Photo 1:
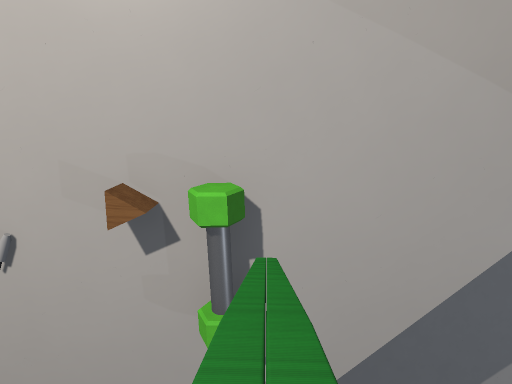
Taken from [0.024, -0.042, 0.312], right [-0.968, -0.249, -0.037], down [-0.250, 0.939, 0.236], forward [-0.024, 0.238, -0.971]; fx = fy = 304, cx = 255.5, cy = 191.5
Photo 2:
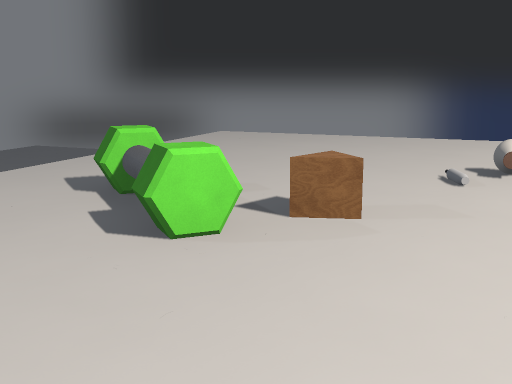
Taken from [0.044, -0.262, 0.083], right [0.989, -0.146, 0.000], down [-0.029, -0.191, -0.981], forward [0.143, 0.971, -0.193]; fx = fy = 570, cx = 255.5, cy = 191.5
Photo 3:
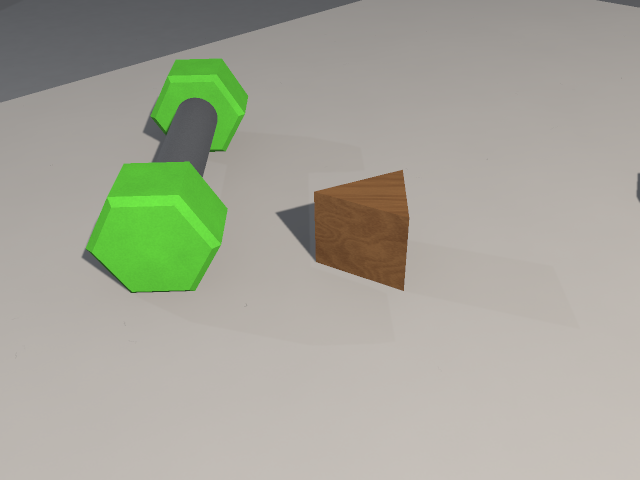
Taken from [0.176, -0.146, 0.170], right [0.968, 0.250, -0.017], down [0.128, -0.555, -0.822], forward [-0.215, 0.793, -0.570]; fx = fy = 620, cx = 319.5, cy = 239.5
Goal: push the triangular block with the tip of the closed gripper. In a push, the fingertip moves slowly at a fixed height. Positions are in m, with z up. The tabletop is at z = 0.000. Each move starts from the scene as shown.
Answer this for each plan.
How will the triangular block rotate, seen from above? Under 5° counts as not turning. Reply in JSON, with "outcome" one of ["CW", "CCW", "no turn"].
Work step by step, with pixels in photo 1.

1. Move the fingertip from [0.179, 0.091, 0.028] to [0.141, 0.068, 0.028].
Center of mass: [127, 206]
Path: [83, 210] to [123, 198]
Looking along the push, its line passes 0.010 m left of the center of mass.
Pushing on the left turns it clockwise.
Answer: {"outcome": "CW"}

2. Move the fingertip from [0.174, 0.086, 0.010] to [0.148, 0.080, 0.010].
Center of mass: [127, 206]
Path: [98, 202] to [123, 203]
The line of the push goes through the center of mass.
That leaves almost no lever to turn it.
Answer: {"outcome": "no turn"}

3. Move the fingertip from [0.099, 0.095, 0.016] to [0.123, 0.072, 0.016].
Center of mass: [127, 206]
Path: [164, 229] to [146, 203]
Looking along the push, its line passes 0.017 m right of the center of mass.
Pushing on the right turns it counterclockwise.
Answer: {"outcome": "CCW"}

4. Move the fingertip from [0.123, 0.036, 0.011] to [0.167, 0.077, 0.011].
Center of mass: [127, 206]
Path: [153, 169] to [105, 196]
Looking along the push, its line passes 0.019 m right of the center of mass.
Pushing on the right turns it counterclockwise.
Answer: {"outcome": "CCW"}

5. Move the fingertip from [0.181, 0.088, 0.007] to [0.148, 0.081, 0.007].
Center of mass: [127, 206]
Path: [93, 201] to [125, 203]
The line of the push goes through the center of mass.
That leaves almost no lever to turn it.
Answer: {"outcome": "no turn"}

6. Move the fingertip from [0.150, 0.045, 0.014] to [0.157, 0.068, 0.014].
Center of mass: [127, 206]
Path: [124, 171] to [115, 191]
Looking along the push, its line passes 0.019 m right of the center of mass.
Pushing on the right turns it counterclockwise.
Answer: {"outcome": "CCW"}

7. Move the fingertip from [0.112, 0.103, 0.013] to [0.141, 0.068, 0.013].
Center of mass: [127, 206]
Path: [151, 232] to [130, 195]
Looking along the push, its line passes 0.006 m right of the center of mass.
Pushing on the right turns it counterclockwise.
Answer: {"outcome": "CCW"}

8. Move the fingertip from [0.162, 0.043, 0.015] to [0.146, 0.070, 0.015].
Center of mass: [127, 206]
Path: [113, 167] to [125, 196]
The line of the push goes through the center of mass.
The fingertip meets that side 46° from head-on, so it slides along it, and the force ends up right of the center of mass.
That turns it counterclockwise.
Answer: {"outcome": "CCW"}
